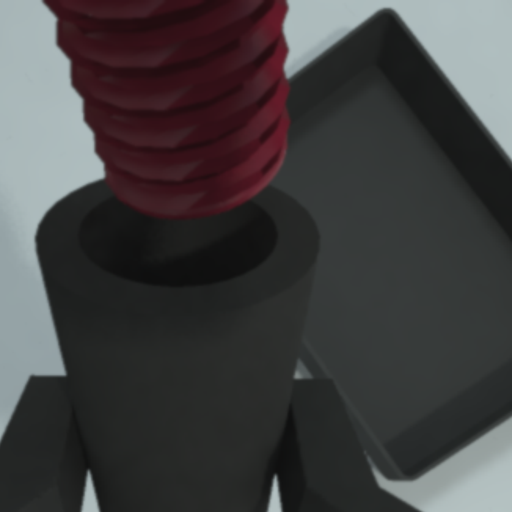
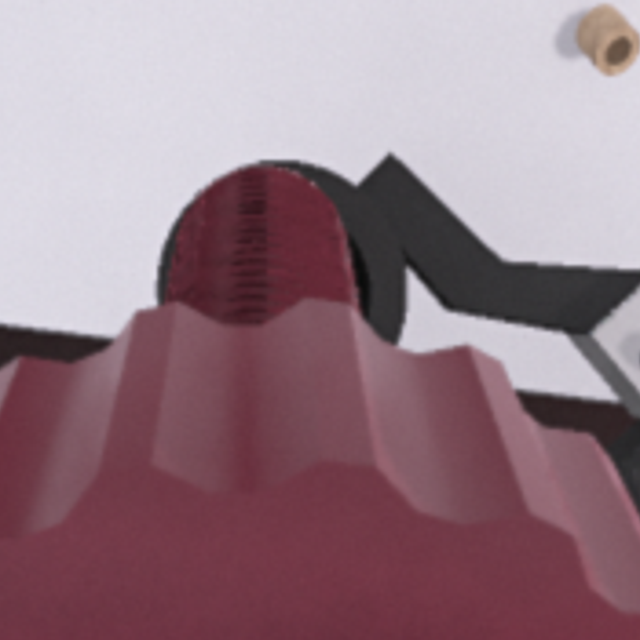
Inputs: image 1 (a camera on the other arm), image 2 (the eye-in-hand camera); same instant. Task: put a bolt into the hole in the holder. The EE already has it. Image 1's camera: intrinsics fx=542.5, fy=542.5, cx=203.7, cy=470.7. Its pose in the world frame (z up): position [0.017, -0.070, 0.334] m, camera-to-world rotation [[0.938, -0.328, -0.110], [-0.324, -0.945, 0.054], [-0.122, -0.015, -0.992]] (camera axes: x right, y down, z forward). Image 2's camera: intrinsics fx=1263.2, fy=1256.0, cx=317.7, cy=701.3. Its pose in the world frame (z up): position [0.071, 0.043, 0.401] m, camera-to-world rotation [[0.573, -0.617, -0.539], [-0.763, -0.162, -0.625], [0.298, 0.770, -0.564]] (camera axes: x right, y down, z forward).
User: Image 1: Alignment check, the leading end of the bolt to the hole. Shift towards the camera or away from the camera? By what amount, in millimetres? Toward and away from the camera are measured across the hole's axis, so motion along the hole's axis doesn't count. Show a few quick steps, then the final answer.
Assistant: Tip at (195, 157), hole at (178, 229)
Gap along the axis ≈ 5.3 mm
Pushed straight in, it lands at (195, 206)
Its miss has a component of 23.0 px away from the camera
Scale that way ≈ 4.5 px/mm
Offset = 23.0 / 4.5 = 5.1 mm
Answer: 5.1 mm towards
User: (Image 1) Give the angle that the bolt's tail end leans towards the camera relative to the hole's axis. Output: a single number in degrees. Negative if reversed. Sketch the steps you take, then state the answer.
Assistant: If it were straight, the bolt would be seen about 68° from end-on
It's seen about 55° from end-on
Its tail end leans 68 - 55 = 13° towards the camera, so its tip points away from the camera
Answer: +13
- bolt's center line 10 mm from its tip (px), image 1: (177, 54)
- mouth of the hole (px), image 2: (282, 295)
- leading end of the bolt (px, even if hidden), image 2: (262, 251)
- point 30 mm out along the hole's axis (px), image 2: (274, 304)
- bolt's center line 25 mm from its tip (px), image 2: (262, 327)
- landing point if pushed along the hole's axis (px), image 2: (264, 251)
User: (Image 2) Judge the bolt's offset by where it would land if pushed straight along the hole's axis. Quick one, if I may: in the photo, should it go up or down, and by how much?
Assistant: Down, 5.0 mm
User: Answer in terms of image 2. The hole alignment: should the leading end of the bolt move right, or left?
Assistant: right
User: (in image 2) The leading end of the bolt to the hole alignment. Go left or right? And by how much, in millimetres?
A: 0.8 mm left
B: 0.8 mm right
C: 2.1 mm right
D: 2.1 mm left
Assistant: C
